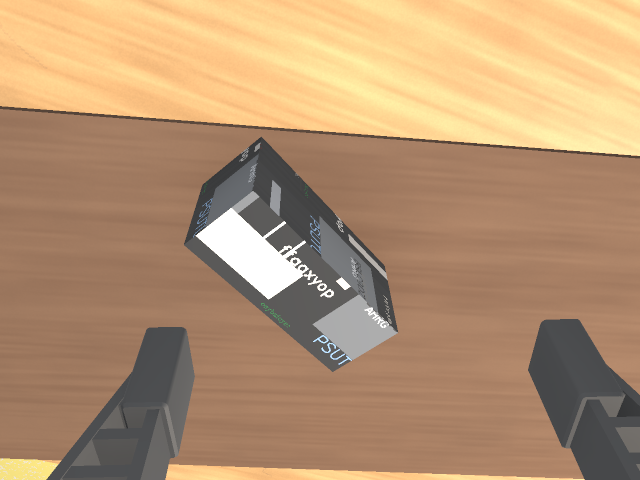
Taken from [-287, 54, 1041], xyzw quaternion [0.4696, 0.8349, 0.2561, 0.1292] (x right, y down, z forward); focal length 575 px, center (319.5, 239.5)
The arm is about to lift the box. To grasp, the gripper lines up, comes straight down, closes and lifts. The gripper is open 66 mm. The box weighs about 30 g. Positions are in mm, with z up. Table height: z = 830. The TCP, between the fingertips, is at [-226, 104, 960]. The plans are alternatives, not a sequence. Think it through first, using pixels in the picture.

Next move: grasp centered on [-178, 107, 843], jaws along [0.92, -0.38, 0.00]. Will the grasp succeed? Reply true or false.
Open fingertips: [213, 261] and [342, 177]
Their height above the table: 13 mm
Way in: clear.
The fingers overlap it by 32 mm from their tips.
Width at the pads: 33 mm
Once gripped, the pads press on it head-on.
Weight: about 30 g
Center of mass: [297, 256], 14 mm horizontally from the middle of where it's gripped
The pads can hold that.
Answer: true

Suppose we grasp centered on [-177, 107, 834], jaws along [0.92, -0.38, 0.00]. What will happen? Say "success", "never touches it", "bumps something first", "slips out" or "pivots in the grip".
Open fingertips: [216, 250] and [341, 168]
Their height above the table: 4 mm
Way in: clear.
The fingers overlap it by 41 mm from their tips.
Width at the pads: 33 mm
Once gripped, the pads press on it head-on.
Weight: about 30 g
Center of mass: [297, 256], 13 mm horizontally from the middle of where it's gripped
The pads can hold that.
Answer: success

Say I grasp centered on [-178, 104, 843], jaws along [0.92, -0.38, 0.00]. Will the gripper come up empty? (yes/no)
Open fingertips: [208, 257] and [337, 172]
Their height above the table: 13 mm
Way in: clear.
The fingers overlap it by 32 mm from their tips.
Width at the pads: 33 mm
Once gripped, the pads press on it head-on.
Weight: about 30 g
Center of mass: [297, 256], 17 mm horizontally from the middle of where it's gripped
The pads can hold that.
Answer: no

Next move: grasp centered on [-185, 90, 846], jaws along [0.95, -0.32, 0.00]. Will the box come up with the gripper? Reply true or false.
Open fingertips: [187, 239] and [312, 140]
Their height above the table: 16 mm
Way in: clear.
The fingers overlap it by 29 mm from their tips.
Width at the pads: 32 mm
Once gripped, the pads press on it head-on.
Weight: about 30 g
Center of mass: [297, 256], 32 mm horizontally from the middle of where it's gripped
The pads can hold that.
Answer: true

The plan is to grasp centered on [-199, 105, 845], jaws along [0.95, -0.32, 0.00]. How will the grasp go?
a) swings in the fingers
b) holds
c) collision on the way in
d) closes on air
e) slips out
Open fingertips: [236, 227] and [367, 127]
Their height above the table: 15 mm
Way in: a finger hits the box at [239, 283].
Answer: c

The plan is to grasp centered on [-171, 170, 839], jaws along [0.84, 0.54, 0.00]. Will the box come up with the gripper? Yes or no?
Open fingertips: [394, 227] and [388, 343]
Their height above the table: 9 mm
Way in: clear.
The fingers overlap it by 35 mm from their tips.
They only catch its edge, so the first finger pushes it aside.
Answer: No
